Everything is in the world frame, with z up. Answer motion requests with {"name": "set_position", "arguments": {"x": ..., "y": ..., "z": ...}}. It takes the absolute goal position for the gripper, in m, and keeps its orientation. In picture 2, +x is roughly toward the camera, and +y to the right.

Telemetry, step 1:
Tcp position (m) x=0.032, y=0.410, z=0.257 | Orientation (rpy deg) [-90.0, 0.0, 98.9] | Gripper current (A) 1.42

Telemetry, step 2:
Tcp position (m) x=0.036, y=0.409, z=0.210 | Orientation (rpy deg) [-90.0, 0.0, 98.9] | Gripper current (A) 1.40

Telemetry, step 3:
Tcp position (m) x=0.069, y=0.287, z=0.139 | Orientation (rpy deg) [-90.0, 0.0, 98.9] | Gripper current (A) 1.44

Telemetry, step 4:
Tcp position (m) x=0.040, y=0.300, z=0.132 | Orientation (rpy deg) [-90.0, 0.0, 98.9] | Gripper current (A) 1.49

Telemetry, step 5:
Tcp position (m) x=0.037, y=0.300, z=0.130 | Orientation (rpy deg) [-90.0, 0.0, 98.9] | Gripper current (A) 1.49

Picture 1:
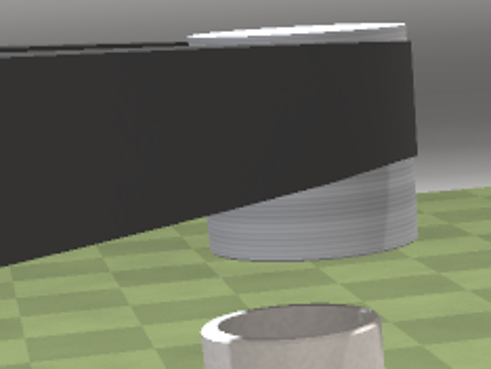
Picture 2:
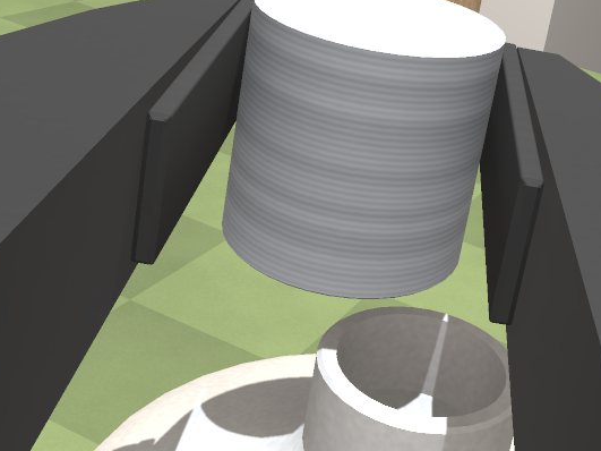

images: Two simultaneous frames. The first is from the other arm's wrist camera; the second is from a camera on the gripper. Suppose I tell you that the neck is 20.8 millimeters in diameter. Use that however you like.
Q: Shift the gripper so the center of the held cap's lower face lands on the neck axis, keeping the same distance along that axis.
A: {"name": "set_position", "arguments": {"x": 0.046, "y": 0.312, "z": 0.130}}
